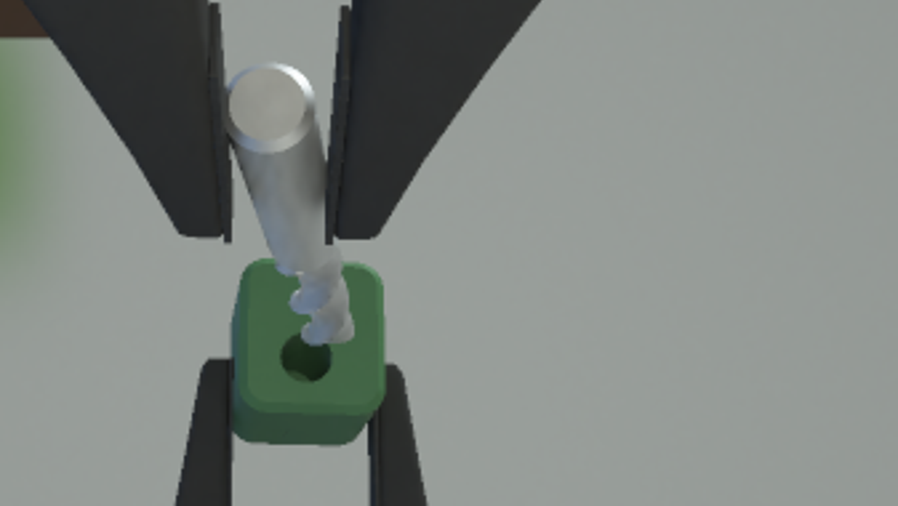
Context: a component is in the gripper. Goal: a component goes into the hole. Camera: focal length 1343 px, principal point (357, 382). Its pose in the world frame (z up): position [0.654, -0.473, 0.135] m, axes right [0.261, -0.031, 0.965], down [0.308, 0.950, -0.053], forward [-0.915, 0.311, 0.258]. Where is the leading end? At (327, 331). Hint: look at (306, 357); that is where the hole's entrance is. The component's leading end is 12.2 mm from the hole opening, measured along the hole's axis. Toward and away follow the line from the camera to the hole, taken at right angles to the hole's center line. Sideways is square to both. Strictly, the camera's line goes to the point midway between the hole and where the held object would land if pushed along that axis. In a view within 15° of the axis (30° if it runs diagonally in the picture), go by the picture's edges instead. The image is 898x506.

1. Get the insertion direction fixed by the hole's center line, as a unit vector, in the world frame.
[-0.83, 0.55, 0.08]
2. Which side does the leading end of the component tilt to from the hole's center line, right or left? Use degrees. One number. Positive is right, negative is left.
8
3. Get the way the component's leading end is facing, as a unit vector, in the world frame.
[-0.84, 0.47, 0.28]
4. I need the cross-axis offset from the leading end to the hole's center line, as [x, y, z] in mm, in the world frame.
[0.0, 0.2, -1.7]
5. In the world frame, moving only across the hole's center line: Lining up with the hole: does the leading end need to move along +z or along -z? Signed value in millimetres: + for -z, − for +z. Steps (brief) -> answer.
Move right ≈ -1.4 mm, along [0.33, 0.37, 0.87]
Move farther from the camera ≈ -1.0 mm, along [-0.45, -0.75, 0.49]
z: -1.4 × 0.87 + -1.0 × 0.49 = -1.7 mm
=> 1.7
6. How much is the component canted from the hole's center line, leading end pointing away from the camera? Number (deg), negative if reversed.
9
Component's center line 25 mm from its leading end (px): (316, 290)
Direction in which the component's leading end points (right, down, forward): [0.03, 0.17, 0.98]
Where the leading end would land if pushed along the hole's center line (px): (317, 355)
